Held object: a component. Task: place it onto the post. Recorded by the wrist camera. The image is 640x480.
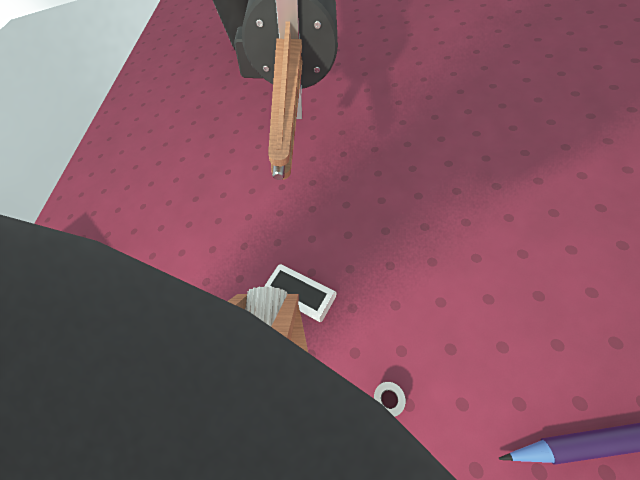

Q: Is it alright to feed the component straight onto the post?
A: Yes. It's lined up and straight, so guide it straight on.
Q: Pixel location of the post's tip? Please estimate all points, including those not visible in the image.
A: (278, 177)
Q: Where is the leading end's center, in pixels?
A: (267, 293)
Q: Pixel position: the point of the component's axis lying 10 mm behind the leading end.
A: (265, 314)
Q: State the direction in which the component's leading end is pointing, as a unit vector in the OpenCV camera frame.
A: [0.00, -0.87, 0.48]
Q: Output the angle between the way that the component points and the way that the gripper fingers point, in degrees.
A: 59 deg
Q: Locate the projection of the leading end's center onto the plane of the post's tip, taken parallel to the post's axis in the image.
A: (278, 177)
